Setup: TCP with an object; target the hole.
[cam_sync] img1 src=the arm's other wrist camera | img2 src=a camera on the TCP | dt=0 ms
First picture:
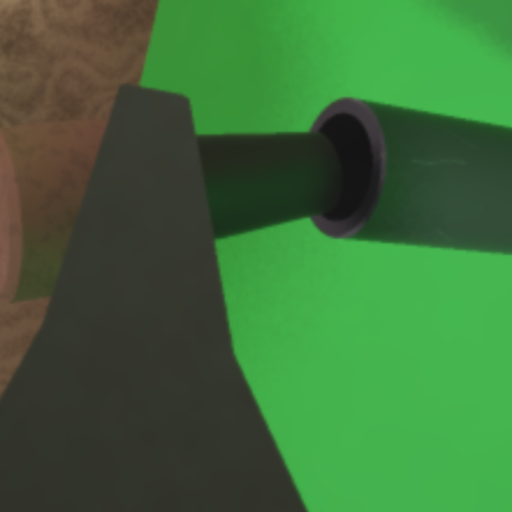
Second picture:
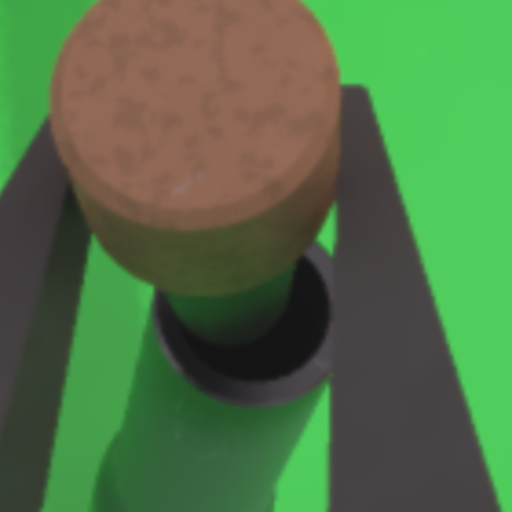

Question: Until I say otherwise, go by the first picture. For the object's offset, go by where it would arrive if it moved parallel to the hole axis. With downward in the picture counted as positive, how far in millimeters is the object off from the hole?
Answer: +1 mm
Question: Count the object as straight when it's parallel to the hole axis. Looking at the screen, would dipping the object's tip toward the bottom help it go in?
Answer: Yes
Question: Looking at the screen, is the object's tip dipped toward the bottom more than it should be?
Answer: No
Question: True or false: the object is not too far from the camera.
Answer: False
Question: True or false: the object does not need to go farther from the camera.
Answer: True
